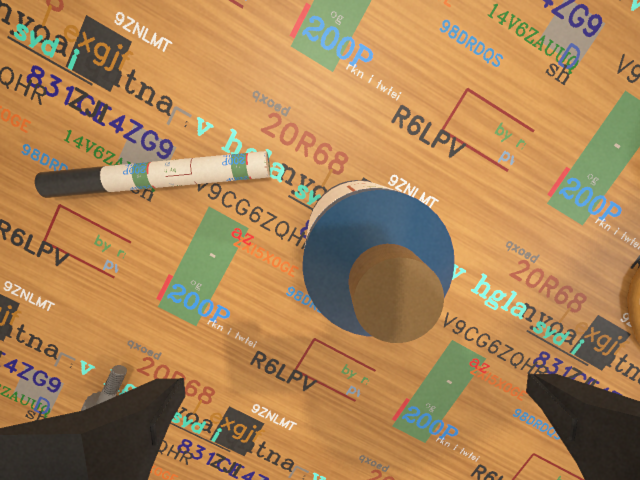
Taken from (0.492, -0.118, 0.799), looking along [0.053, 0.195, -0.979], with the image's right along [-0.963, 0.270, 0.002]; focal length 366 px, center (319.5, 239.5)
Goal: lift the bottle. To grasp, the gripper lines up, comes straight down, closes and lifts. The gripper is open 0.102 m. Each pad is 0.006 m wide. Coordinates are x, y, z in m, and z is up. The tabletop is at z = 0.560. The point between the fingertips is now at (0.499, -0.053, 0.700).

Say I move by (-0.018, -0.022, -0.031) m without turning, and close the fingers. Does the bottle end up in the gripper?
Yes.

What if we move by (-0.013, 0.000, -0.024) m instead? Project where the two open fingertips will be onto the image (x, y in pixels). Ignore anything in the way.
(241, 339) and (524, 335)

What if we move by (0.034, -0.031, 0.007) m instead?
(16, 331) and (395, 327)
